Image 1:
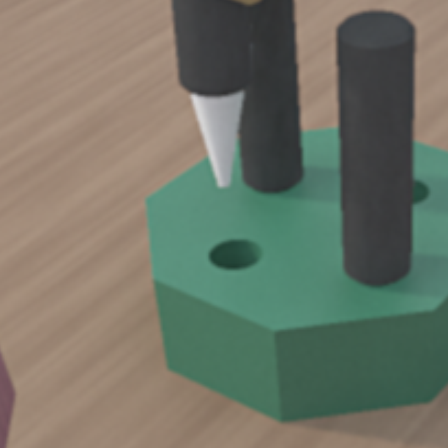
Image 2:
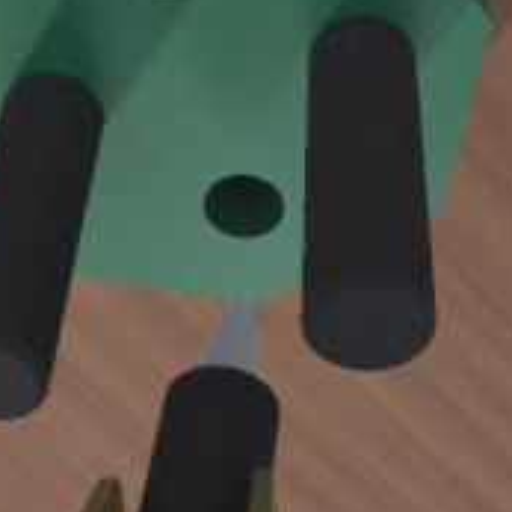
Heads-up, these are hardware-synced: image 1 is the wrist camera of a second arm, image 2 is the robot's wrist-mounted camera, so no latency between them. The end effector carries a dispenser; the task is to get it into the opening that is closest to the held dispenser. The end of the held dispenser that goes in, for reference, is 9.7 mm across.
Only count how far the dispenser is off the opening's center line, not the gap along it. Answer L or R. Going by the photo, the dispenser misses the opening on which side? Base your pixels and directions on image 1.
L

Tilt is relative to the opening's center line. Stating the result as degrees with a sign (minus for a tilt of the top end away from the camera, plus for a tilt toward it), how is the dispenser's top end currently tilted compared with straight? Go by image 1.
-4°

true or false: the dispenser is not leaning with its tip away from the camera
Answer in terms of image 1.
true

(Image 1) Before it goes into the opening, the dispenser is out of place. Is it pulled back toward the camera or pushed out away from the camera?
Pulled back
